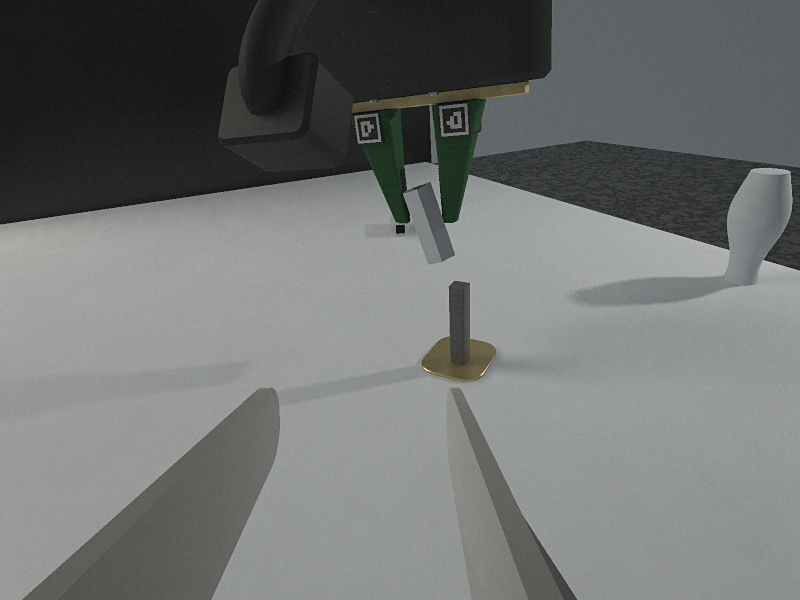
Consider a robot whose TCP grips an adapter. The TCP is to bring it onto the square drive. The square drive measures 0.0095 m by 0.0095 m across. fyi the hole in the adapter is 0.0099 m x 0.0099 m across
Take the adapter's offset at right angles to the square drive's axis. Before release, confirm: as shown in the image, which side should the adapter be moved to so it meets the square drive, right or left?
Right
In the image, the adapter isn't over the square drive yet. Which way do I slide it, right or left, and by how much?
Right, 10.2 mm
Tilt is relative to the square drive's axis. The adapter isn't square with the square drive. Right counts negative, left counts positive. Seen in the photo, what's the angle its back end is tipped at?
17°
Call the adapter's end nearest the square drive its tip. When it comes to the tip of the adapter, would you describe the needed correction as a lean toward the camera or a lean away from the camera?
Away
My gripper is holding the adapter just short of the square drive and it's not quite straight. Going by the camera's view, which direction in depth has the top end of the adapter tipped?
Away from the camera
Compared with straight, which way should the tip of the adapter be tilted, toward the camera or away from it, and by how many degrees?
Away from the camera, 6°
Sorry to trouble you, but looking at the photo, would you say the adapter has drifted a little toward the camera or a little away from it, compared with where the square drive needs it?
away
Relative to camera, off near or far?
Far
